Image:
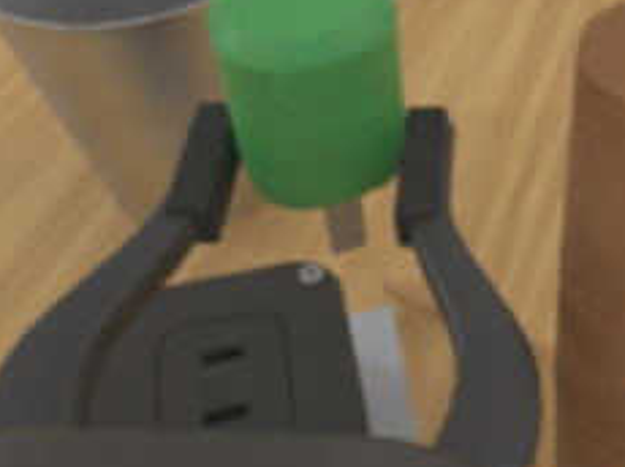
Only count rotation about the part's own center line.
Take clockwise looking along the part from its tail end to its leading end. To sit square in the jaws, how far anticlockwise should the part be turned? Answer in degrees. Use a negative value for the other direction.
-26
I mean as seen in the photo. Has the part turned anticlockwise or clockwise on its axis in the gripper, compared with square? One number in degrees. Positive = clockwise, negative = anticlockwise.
-26
